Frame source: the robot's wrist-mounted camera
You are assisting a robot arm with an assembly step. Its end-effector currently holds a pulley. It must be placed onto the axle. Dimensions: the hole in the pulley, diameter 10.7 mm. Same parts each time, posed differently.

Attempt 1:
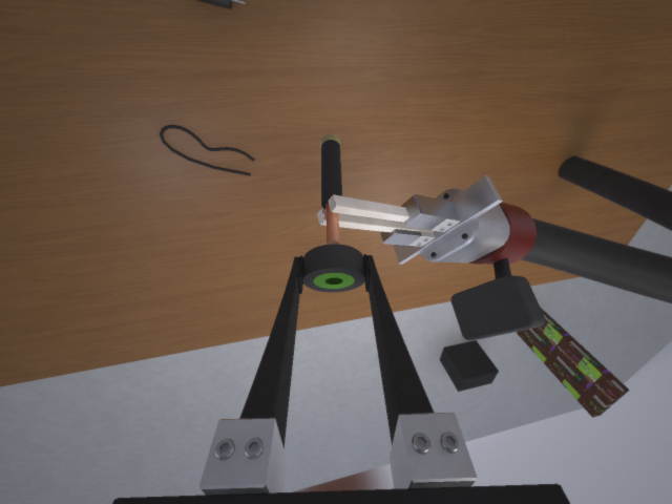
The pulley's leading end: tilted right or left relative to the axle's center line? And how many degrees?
0.0 deg

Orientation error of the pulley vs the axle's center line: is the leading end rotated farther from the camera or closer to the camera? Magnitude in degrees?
0.0 deg

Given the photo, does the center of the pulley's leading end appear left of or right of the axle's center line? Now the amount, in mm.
0.0 mm
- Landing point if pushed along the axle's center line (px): (333, 244)

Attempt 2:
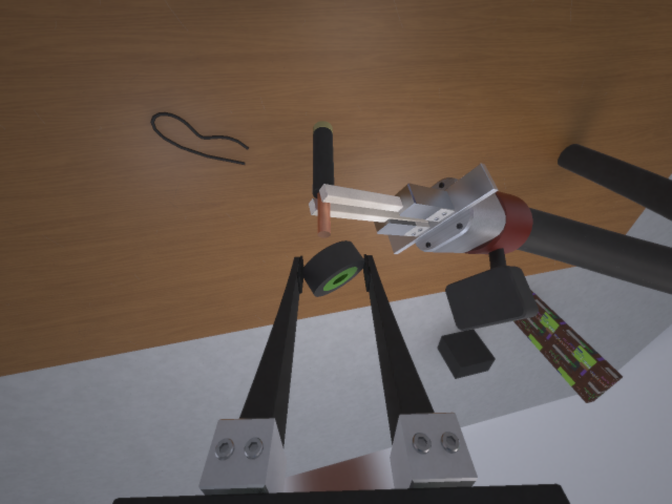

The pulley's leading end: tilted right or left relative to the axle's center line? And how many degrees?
Left, 30.8 deg

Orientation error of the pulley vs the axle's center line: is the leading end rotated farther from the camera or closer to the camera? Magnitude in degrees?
Closer, 2.6 deg

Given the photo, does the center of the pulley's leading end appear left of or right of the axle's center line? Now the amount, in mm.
Right, 1.6 mm
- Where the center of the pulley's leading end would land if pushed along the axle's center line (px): (326, 238)

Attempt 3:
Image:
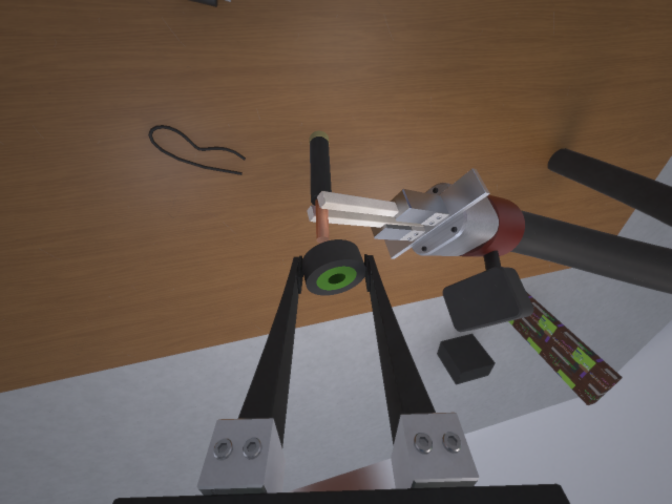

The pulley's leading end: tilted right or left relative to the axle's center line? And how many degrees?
Left, 11.5 deg

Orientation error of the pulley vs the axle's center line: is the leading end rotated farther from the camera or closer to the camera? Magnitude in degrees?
Farther, 9.3 deg

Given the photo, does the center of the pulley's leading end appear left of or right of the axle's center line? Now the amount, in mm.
Right, 4.2 mm
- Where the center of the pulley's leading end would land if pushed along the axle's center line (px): (329, 239)

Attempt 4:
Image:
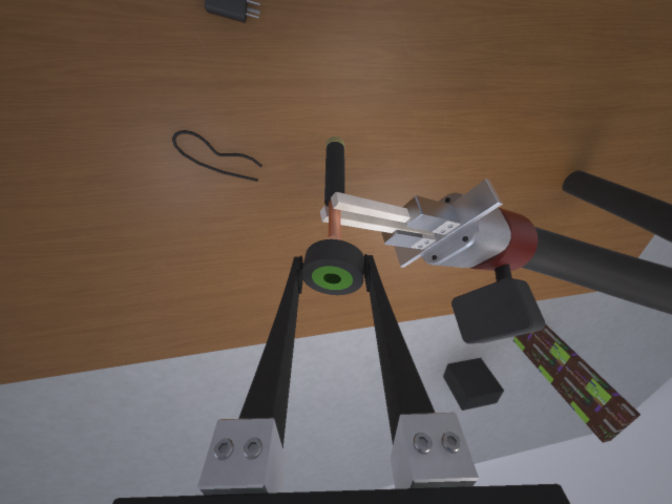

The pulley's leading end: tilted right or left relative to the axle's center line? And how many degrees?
Right, 6.1 deg

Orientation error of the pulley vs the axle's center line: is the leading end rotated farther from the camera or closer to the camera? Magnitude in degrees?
Farther, 8.5 deg

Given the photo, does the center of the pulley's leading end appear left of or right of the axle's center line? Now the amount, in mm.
Right, 0.6 mm
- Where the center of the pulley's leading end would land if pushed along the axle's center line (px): (335, 238)

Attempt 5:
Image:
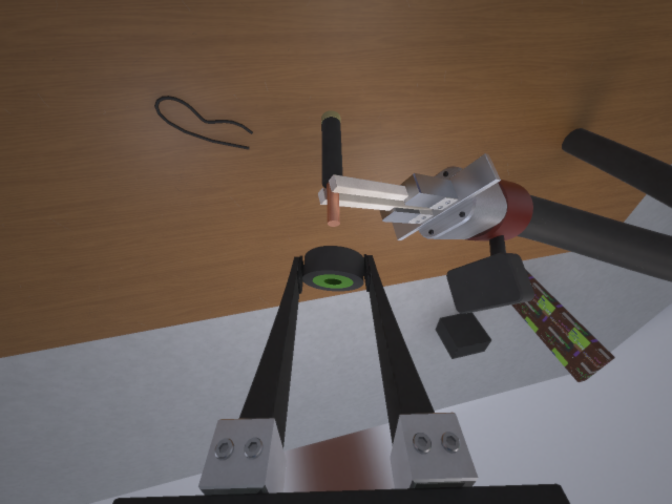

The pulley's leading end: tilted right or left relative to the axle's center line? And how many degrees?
Right, 5.0 deg

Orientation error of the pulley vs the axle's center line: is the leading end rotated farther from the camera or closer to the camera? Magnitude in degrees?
Farther, 2.2 deg

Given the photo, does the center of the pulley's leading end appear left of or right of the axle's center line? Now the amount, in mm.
0.0 mm
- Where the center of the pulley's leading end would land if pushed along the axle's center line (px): (333, 222)

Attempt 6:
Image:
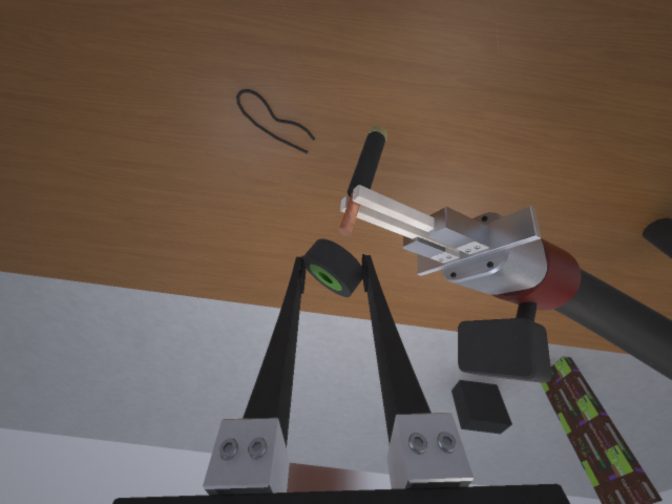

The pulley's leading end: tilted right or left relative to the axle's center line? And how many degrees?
Right, 18.8 deg

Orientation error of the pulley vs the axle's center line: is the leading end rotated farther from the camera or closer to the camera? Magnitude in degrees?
Closer, 3.9 deg

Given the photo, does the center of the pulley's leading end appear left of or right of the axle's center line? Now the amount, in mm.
Right, 2.7 mm
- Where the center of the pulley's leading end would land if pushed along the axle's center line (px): (348, 234)

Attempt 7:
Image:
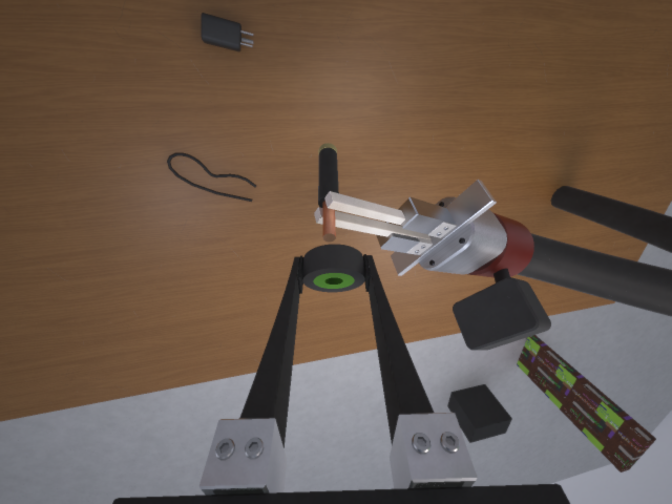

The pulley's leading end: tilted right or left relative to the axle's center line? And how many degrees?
0.0 deg

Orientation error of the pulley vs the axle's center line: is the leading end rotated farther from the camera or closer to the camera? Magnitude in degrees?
Closer, 8.3 deg

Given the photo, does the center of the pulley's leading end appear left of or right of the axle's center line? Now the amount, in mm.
Right, 2.2 mm
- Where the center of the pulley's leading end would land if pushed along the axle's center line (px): (332, 241)
